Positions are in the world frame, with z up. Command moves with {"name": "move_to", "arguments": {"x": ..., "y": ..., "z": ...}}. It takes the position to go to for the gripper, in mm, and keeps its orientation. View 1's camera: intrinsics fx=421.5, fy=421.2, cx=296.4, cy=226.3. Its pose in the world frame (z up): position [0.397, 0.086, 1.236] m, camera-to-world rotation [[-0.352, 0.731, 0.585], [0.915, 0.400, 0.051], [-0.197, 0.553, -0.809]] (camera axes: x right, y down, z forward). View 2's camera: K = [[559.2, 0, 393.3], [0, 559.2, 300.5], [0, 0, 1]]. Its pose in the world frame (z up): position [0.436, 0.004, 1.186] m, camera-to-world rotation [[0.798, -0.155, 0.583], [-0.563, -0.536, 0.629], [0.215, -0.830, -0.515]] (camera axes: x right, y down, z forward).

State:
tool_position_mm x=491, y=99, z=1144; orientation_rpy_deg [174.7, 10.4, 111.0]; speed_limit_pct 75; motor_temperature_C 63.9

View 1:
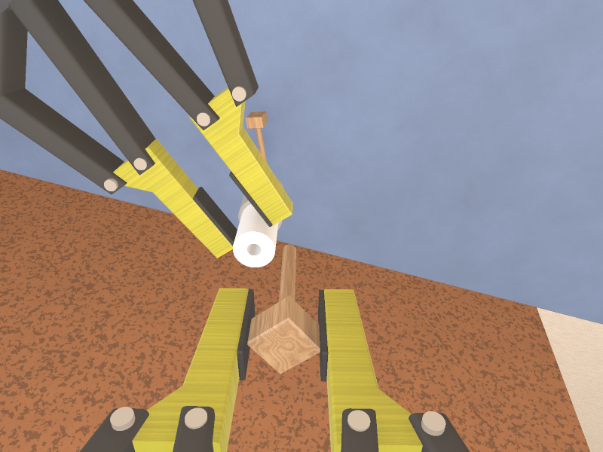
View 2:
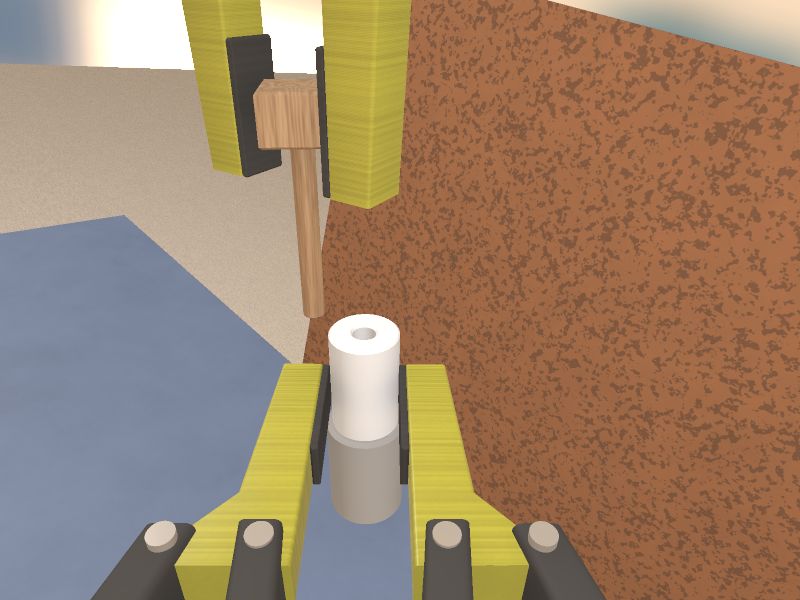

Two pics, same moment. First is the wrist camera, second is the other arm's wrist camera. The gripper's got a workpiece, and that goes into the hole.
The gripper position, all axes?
x=491, y=99, z=1144
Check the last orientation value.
[174.7, 10.4, 111.0]
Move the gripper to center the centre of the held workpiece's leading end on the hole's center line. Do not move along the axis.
{"name": "move_to", "arguments": {"x": 497, "y": 87, "z": 1147}}
